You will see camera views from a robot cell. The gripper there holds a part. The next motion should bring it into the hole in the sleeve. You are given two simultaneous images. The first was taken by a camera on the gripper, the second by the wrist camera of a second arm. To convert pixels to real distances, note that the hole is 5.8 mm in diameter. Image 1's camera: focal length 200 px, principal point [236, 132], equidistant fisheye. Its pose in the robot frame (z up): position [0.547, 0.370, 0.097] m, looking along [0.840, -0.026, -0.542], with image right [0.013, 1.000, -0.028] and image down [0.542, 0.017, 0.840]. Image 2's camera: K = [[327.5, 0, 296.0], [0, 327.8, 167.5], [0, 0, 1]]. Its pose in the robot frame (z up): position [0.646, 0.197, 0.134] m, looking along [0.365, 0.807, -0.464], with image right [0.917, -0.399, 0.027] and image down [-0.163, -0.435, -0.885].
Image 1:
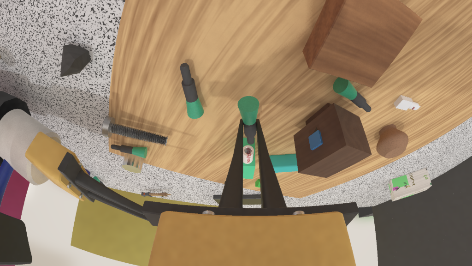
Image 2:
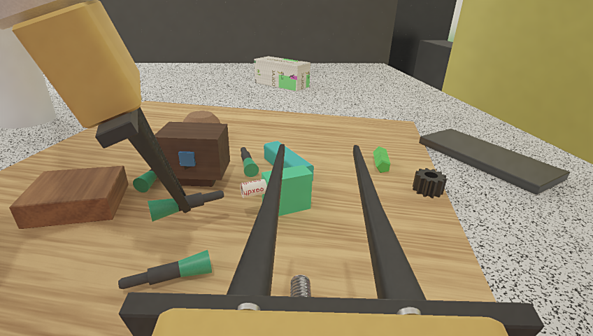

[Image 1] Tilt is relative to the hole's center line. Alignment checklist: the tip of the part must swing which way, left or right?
left
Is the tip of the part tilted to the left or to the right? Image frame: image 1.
The tip is tilted to the right.
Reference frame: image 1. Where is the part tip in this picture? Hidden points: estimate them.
[250, 142]
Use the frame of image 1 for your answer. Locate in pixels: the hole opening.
[248, 150]
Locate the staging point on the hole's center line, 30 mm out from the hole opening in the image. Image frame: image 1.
[249, 129]
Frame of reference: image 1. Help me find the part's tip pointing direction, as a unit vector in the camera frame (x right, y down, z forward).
[0.09, 0.54, 0.83]
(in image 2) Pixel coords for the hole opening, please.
[242, 190]
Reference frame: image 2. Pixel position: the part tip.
[223, 193]
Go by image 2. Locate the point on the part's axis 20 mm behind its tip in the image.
[191, 201]
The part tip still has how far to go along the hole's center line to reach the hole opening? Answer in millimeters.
11.8 mm
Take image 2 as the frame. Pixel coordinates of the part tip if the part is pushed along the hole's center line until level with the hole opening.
[241, 190]
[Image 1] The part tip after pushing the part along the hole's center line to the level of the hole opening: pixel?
[250, 149]
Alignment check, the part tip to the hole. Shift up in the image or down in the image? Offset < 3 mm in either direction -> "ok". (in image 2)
ok
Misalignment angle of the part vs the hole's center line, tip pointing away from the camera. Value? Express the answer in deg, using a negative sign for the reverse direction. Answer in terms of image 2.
4
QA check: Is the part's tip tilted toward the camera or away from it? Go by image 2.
The tip is tilted 4° away from the camera.
